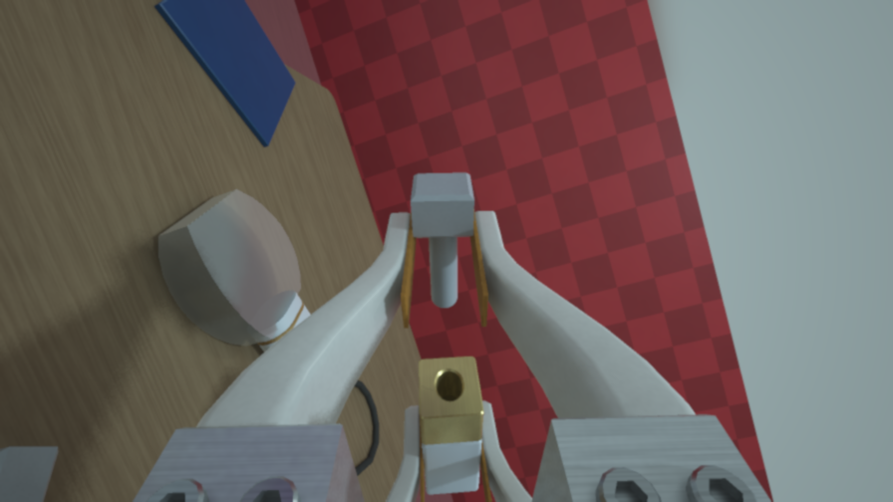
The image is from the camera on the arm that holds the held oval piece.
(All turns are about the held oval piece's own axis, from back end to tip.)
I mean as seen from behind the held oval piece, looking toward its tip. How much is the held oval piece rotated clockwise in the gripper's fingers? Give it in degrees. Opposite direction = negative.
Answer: 0

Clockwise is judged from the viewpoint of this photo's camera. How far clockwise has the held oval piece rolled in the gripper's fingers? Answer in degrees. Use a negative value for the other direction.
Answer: 0
